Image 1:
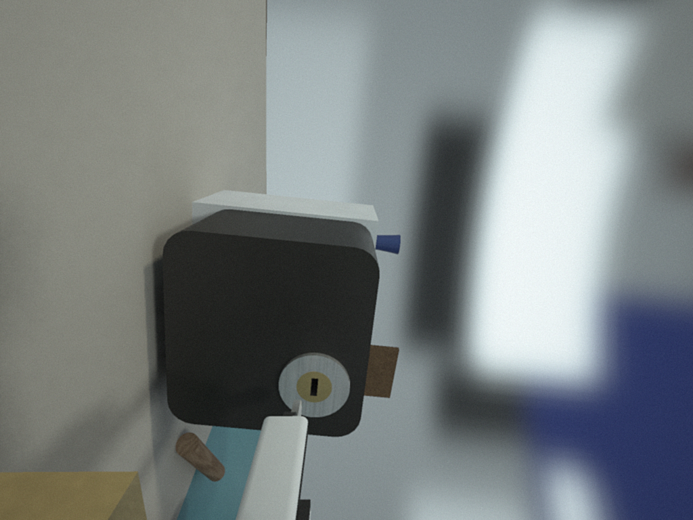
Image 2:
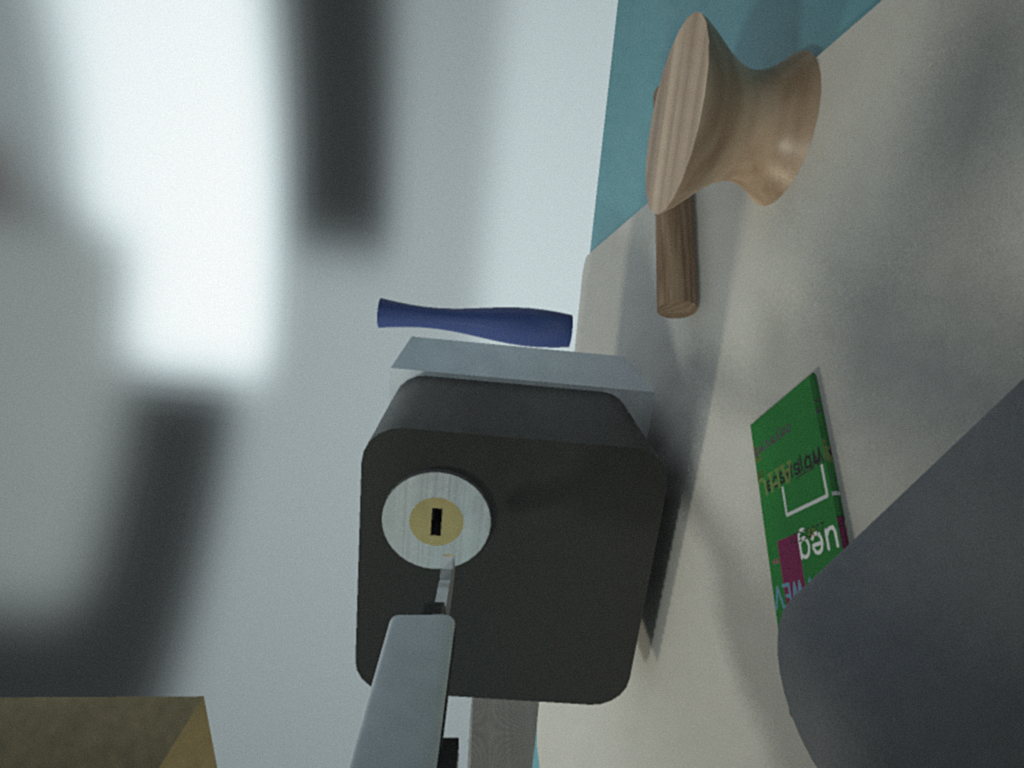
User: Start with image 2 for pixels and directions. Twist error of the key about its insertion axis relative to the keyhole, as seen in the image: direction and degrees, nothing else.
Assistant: counterclockwise 5.8°
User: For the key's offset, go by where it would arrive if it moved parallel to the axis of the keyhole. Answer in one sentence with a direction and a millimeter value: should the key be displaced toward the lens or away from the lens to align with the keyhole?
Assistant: It should be displaced 1 mm toward the lens.
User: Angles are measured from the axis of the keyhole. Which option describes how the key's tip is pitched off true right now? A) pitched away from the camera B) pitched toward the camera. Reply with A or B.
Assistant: B
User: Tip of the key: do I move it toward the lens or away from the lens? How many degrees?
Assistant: Away from the lens, 9.6°
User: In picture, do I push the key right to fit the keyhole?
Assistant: No
